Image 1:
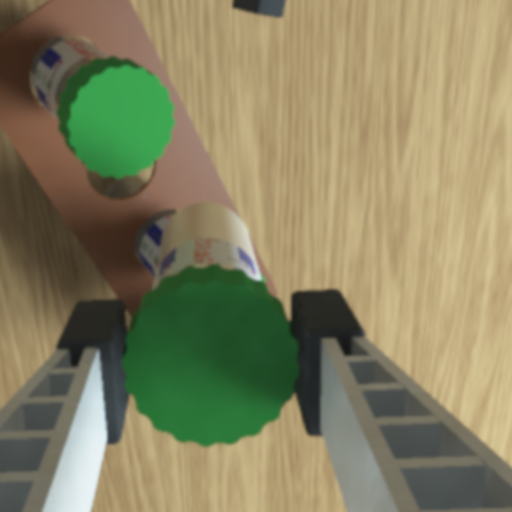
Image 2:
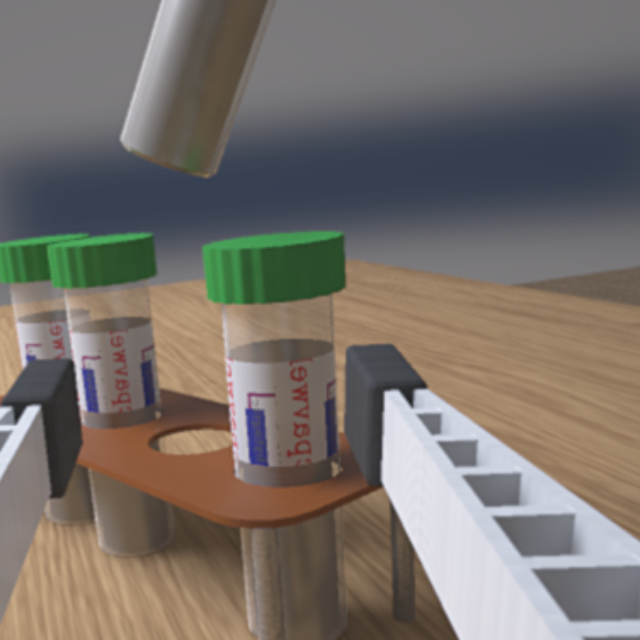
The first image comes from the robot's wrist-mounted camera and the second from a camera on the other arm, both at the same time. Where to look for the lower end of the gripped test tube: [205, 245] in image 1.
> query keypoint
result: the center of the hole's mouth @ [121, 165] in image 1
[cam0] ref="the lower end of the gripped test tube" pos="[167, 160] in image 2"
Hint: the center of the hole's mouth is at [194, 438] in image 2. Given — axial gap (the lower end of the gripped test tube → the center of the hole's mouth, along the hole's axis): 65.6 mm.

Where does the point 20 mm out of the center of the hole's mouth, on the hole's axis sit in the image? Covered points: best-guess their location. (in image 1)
[143, 187]
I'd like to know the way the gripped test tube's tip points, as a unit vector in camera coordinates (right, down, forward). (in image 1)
[0.04, -0.34, 0.94]
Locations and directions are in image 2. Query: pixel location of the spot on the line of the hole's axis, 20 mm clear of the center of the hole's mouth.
[186, 358]
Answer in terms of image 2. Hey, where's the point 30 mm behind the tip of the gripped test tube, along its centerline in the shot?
[213, 17]
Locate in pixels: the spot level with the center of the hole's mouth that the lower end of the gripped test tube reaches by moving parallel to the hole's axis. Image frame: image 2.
[194, 439]
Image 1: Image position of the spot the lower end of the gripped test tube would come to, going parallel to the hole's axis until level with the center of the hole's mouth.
[121, 162]
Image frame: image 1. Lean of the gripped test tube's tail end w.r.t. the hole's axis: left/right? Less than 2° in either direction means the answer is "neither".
left
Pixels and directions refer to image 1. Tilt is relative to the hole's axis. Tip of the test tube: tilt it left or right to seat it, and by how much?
Left by 22.7°
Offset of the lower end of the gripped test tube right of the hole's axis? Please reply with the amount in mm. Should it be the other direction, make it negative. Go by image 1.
0.0
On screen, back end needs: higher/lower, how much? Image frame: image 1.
Lower, 12.5°
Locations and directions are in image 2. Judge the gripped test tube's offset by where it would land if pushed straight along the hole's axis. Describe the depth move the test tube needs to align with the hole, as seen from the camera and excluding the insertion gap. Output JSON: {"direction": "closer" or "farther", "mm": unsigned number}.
{"direction": "farther", "mm": 1.0}
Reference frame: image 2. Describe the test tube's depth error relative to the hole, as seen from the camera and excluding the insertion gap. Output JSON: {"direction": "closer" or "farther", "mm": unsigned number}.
{"direction": "closer", "mm": 1.0}
